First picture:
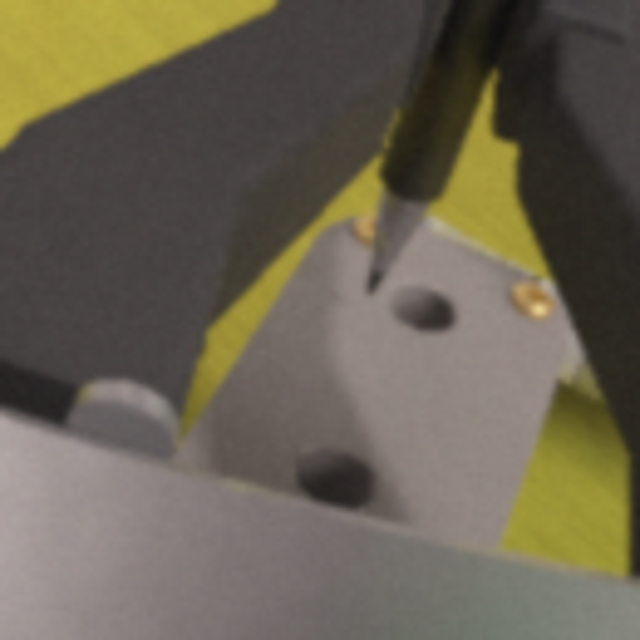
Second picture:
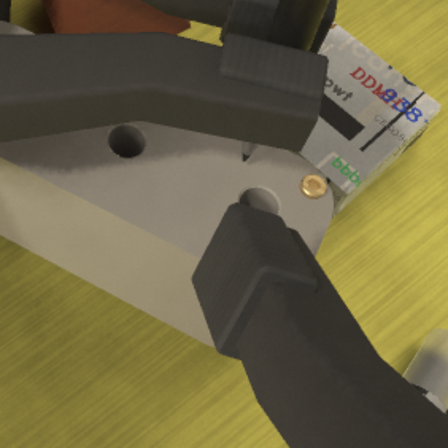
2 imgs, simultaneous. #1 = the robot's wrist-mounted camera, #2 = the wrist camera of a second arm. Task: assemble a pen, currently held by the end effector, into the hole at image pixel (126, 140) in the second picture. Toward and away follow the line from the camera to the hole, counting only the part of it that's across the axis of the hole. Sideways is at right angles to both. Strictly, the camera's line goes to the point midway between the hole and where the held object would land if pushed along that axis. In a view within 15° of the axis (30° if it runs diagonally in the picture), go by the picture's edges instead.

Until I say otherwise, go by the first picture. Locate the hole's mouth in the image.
(336, 476)
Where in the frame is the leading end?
(369, 293)
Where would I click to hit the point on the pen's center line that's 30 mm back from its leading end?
(454, 66)
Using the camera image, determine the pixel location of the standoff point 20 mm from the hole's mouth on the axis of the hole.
(394, 327)
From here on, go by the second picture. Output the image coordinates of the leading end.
(243, 160)
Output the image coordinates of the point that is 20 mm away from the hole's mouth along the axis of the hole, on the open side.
(140, 87)
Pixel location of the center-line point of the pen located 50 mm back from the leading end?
(301, 5)
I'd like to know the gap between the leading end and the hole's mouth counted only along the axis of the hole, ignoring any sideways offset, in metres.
0.0037 m
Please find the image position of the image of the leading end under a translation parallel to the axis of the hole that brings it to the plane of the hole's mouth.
(239, 169)
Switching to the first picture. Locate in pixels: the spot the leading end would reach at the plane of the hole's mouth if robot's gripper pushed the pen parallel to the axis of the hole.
(360, 318)
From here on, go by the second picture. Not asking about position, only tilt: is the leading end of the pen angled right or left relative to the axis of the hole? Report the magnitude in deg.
Right, 2°
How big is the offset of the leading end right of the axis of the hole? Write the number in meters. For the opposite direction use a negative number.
0.0227
